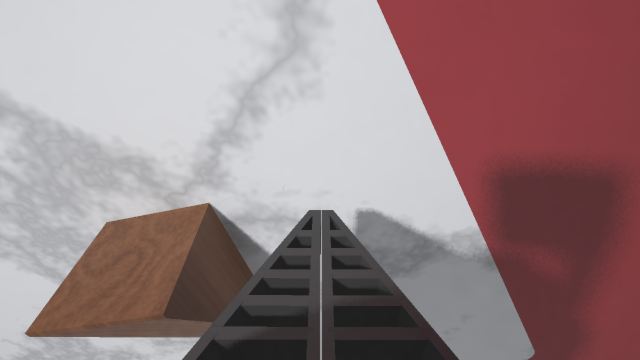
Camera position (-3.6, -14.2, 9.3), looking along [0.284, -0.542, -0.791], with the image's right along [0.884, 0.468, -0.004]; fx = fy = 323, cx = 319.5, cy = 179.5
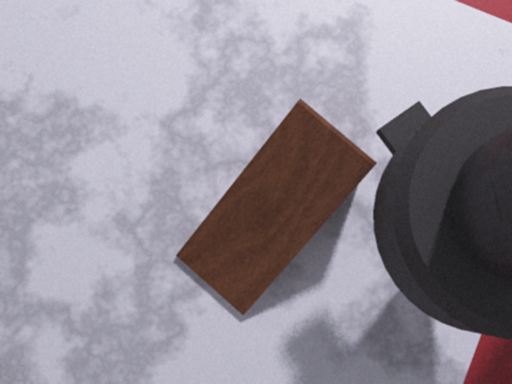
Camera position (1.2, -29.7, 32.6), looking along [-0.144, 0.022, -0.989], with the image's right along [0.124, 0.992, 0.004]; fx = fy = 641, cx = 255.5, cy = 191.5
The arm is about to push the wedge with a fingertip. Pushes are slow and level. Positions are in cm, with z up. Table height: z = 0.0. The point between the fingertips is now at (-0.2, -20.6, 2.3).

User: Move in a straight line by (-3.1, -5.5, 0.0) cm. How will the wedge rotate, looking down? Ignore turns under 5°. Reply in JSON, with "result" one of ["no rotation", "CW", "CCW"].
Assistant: {"result": "CCW"}

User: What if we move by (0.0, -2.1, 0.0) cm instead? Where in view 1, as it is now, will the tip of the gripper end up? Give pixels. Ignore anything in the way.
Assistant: (291, 267)

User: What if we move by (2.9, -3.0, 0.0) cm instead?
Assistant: (350, 301)

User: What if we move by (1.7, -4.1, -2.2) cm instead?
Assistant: (312, 261)
